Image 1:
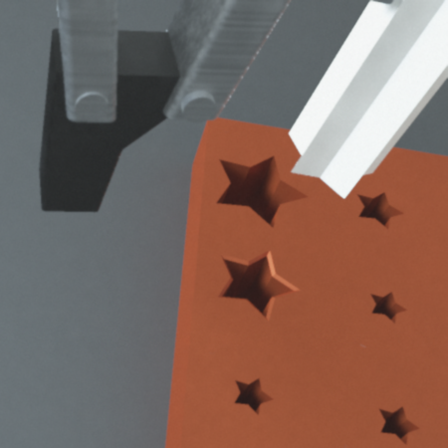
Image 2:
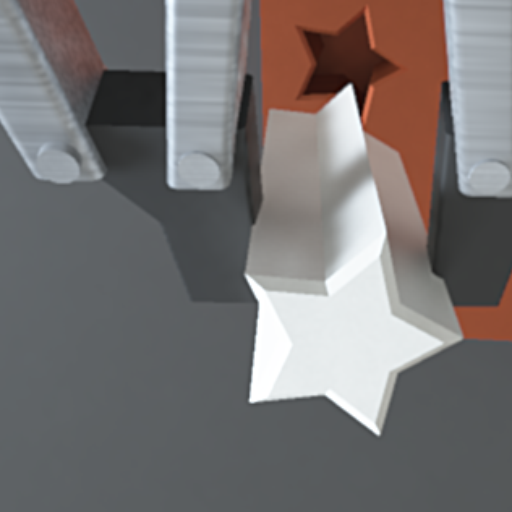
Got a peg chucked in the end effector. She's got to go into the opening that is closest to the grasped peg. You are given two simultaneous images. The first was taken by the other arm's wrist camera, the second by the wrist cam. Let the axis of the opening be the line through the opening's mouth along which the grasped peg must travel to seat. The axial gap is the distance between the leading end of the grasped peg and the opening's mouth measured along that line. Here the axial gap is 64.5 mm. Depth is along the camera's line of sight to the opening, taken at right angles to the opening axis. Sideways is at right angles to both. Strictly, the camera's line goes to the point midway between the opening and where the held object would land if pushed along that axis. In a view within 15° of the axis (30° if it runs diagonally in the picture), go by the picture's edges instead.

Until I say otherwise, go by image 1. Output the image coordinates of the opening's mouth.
(255, 281)

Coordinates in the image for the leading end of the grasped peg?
(324, 164)

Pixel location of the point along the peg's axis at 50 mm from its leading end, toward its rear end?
(427, 18)

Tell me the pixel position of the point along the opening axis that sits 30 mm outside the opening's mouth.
(281, 232)

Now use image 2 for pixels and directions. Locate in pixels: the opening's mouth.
(346, 66)

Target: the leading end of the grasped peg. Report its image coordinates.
(328, 150)

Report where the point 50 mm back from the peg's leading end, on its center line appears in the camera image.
(336, 241)

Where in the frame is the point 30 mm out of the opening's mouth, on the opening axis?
(336, 97)

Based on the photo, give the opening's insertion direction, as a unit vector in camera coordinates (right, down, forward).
[0.01, -0.48, 0.88]

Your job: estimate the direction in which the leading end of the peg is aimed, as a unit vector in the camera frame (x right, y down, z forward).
[-0.11, -0.44, 0.89]

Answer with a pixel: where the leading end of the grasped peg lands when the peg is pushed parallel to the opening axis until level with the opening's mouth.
(351, 71)

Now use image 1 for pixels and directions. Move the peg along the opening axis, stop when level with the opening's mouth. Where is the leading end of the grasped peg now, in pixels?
(258, 285)

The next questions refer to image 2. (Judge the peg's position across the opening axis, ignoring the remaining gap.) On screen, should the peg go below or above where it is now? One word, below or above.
above

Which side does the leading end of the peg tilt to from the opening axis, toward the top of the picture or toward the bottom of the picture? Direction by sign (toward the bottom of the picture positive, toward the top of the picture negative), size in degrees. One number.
+2.6

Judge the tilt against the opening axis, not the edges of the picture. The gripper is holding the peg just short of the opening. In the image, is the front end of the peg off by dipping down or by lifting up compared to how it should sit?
down

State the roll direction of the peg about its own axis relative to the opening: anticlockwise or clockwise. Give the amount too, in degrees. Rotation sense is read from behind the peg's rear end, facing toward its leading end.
anticlockwise, 0.5°

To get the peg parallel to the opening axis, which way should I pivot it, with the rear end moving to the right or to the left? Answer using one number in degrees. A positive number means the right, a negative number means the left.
-6.6

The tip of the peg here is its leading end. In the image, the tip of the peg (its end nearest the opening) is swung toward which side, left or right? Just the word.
left

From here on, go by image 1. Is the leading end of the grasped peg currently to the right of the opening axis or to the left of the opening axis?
right
